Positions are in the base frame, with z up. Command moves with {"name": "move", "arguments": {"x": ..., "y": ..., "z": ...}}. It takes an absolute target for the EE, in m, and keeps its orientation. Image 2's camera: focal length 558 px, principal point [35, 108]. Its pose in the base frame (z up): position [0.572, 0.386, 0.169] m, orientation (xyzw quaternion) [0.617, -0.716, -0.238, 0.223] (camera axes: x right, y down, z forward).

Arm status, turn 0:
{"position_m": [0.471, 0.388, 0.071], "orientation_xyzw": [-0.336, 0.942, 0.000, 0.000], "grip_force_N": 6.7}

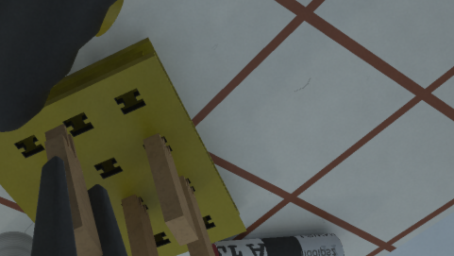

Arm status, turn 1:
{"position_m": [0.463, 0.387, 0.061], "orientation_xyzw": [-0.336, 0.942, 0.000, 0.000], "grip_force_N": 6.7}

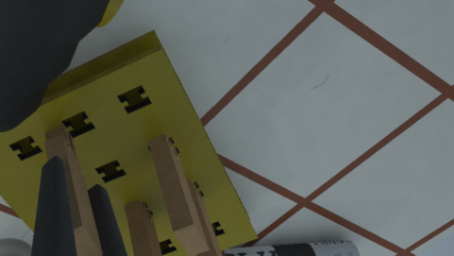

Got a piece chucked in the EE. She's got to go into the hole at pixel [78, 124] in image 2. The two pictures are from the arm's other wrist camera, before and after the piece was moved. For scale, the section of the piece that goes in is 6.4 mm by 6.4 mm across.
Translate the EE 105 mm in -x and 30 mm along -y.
{"name": "move", "arguments": {"x": 0.358, "y": 0.357, "z": 0.061}}
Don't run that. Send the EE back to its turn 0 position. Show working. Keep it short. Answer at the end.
Now at [0.463, 0.387, 0.061]
Move by [0.008, 0.001, 0.010]
x: 0.463 + 0.008 = 0.471
y: 0.387 + 0.001 = 0.388
z: 0.061 + 0.010 = 0.071
So: {"name": "move", "arguments": {"x": 0.471, "y": 0.388, "z": 0.071}}
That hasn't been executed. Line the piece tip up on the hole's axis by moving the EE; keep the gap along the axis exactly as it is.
{"name": "move", "arguments": {"x": 0.466, "y": 0.381, "z": 0.061}}
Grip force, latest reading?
6.7 N
